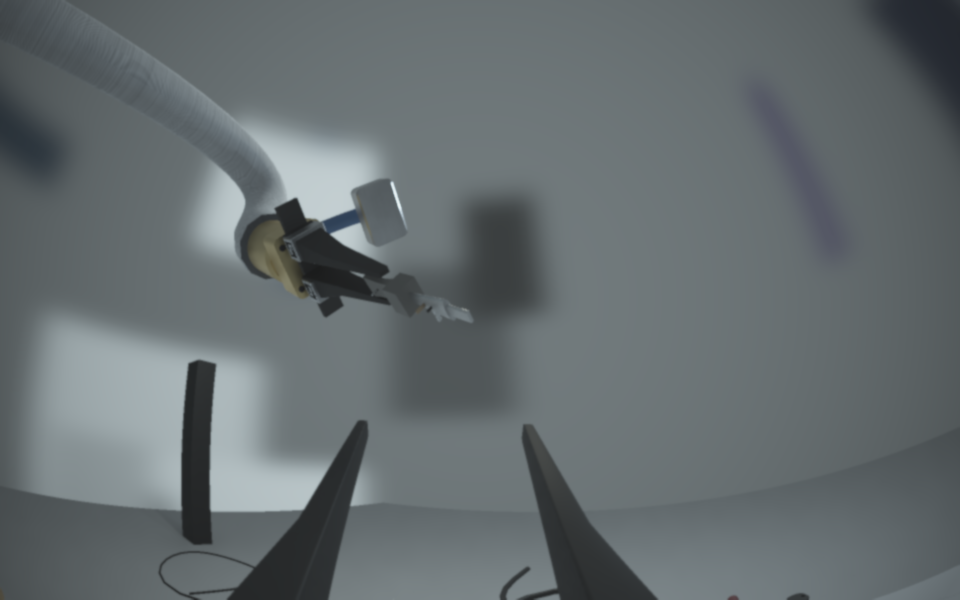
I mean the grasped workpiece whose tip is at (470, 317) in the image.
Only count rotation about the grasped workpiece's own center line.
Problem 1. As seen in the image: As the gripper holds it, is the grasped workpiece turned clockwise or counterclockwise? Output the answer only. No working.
counterclockwise
